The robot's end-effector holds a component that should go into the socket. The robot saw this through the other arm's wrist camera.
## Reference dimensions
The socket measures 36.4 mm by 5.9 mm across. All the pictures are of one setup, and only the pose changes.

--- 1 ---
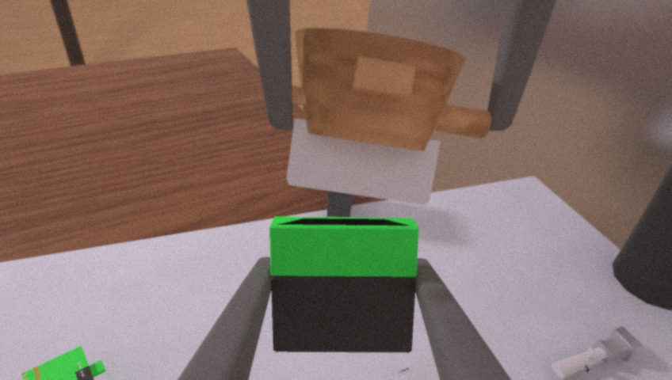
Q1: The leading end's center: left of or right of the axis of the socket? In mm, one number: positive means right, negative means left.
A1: 3.2
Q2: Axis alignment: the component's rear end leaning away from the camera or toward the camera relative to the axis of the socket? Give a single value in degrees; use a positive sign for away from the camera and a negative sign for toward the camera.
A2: 7
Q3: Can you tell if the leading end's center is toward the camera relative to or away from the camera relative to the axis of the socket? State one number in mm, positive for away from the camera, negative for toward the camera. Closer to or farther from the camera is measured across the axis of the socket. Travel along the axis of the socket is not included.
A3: -7.7
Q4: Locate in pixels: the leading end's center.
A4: x=357, y=193

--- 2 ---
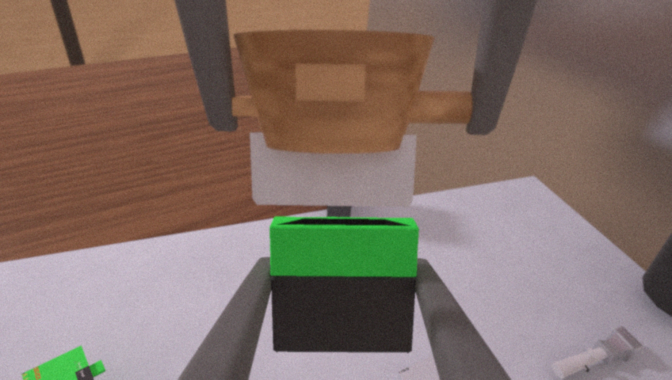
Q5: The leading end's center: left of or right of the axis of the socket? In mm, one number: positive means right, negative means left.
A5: -2.8
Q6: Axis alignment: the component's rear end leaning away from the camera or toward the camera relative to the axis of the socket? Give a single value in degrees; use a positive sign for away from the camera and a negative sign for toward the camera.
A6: 0
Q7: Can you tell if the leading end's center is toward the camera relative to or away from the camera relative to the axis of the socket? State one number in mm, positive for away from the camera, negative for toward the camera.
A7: -17.5
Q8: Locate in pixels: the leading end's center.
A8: x=332, y=202

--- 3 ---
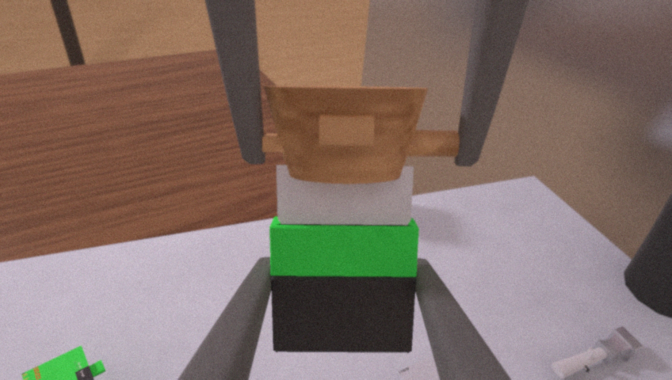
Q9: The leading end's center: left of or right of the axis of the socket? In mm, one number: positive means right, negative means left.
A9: 0.0
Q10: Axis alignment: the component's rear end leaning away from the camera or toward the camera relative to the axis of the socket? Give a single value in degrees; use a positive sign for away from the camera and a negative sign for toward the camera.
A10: 0
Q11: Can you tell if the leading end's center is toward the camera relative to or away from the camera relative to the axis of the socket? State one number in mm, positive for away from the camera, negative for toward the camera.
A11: 0.0
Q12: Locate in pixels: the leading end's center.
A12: x=344, y=221
